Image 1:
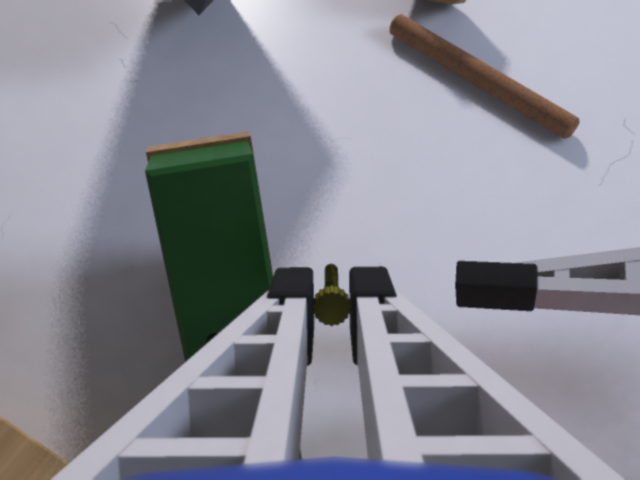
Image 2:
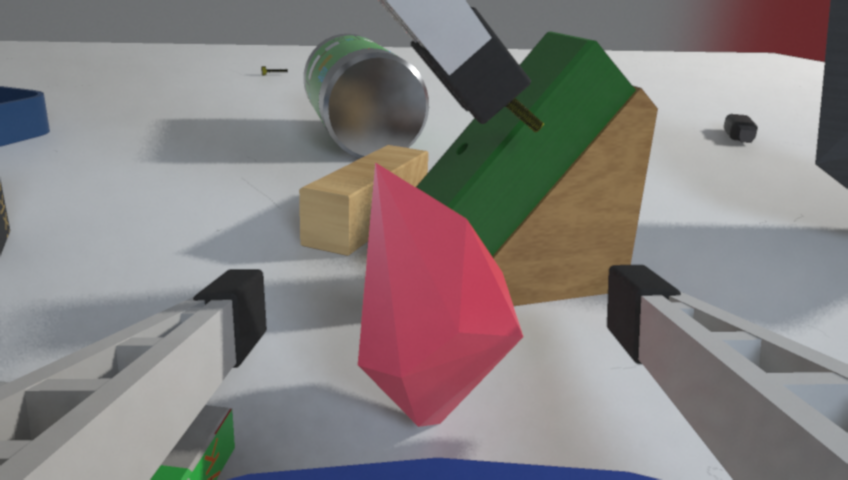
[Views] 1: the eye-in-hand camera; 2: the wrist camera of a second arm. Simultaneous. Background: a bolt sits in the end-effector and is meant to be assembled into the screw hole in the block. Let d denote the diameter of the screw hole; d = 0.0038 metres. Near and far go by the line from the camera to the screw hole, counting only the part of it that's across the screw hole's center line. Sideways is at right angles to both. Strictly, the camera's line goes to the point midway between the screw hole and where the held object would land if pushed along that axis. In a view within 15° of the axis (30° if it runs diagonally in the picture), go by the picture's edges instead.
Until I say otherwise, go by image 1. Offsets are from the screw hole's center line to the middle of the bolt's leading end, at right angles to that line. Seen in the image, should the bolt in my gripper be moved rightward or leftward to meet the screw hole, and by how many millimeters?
Leftward, 28.6 mm
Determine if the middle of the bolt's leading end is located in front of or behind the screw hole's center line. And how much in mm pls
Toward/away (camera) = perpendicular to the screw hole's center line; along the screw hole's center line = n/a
in front, 10.4 mm
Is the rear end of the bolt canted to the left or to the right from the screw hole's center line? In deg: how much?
left, 10.6°
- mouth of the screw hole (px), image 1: [214, 341]
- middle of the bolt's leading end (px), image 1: [331, 269]
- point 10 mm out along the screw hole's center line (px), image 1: [215, 361]
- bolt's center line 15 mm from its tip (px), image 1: [331, 298]
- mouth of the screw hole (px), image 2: [462, 148]
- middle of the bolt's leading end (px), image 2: [539, 127]
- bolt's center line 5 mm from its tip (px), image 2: [523, 113]
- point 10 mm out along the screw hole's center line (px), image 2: [436, 124]
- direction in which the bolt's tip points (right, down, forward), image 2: [0.76, 0.57, 0.33]
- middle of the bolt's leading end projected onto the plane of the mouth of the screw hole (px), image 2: [546, 135]
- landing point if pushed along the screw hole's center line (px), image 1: [329, 265]
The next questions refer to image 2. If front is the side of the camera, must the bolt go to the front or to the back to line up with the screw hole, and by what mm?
To the back, 25.6 mm.
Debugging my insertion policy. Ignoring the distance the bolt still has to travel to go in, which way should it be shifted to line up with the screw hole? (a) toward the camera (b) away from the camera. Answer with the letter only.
b
